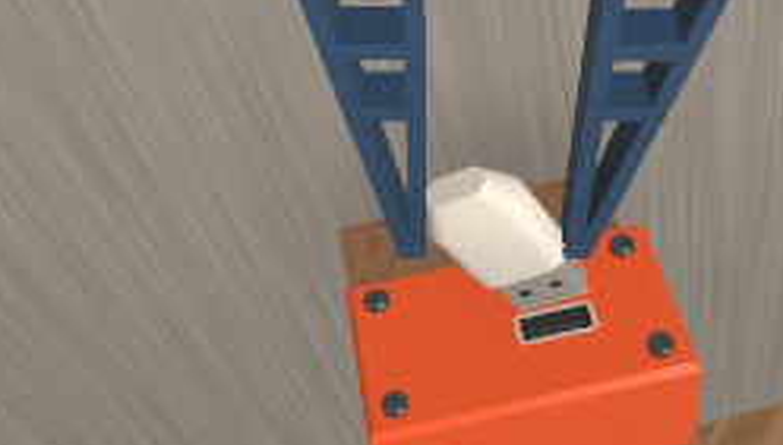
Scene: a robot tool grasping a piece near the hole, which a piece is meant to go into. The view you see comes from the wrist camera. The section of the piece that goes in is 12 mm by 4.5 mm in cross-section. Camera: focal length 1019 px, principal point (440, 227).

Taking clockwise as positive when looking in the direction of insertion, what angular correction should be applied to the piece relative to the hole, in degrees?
-10°

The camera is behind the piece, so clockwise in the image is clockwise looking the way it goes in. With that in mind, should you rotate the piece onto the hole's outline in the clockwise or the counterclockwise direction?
Rotate it in the counterclockwise direction.

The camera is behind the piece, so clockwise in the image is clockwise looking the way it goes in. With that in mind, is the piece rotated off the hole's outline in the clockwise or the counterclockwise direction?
It's rotated off in the clockwise direction.

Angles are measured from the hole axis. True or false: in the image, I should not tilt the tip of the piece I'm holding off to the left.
False

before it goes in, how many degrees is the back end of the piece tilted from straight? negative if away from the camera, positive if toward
+7°

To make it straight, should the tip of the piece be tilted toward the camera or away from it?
The tip should be tilted 7° toward the camera.
